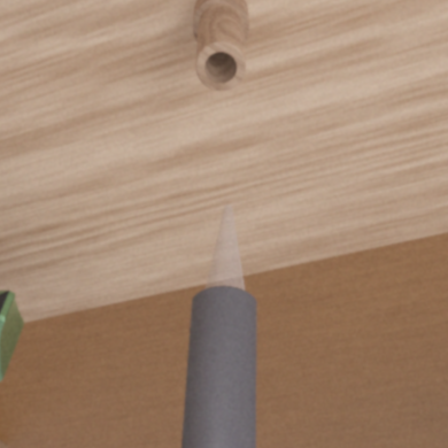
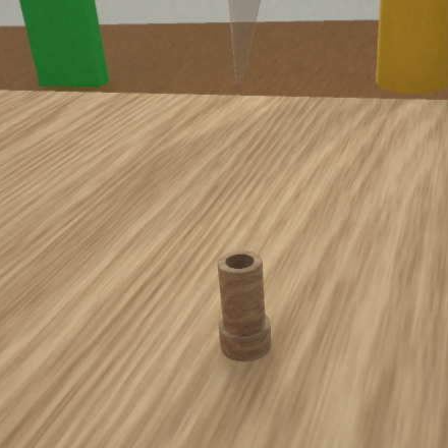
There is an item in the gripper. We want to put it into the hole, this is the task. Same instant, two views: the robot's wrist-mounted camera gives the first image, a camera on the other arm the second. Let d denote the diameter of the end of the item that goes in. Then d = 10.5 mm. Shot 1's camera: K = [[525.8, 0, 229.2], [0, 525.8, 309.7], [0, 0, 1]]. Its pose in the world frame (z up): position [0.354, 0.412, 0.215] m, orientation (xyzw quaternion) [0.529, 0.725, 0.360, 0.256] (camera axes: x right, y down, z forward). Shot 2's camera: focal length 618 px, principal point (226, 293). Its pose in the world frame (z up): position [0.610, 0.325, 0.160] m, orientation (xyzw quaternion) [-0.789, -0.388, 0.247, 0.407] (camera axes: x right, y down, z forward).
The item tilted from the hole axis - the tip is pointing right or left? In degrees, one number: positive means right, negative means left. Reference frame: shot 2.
-7.0
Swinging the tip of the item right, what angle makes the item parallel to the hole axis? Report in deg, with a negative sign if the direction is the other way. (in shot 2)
7.0
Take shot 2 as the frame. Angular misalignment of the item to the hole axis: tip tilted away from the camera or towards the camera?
away
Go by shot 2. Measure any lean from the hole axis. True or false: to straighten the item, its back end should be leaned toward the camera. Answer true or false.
false
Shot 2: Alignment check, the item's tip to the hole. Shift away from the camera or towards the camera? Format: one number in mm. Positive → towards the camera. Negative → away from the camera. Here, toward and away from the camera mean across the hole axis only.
0
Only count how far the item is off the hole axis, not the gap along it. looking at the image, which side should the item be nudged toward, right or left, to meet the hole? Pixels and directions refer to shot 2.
left
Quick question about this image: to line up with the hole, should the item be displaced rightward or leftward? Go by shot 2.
It should be displaced leftward.
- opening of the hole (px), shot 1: (220, 67)
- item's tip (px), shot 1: (228, 206)
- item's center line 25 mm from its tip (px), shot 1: (225, 287)
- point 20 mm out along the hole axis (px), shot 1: (220, 100)
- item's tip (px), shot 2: (239, 82)
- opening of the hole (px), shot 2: (239, 261)
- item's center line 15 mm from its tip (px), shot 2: (242, 34)
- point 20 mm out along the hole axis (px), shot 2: (236, 213)
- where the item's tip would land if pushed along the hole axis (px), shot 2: (250, 261)
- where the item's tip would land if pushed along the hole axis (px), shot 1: (226, 77)
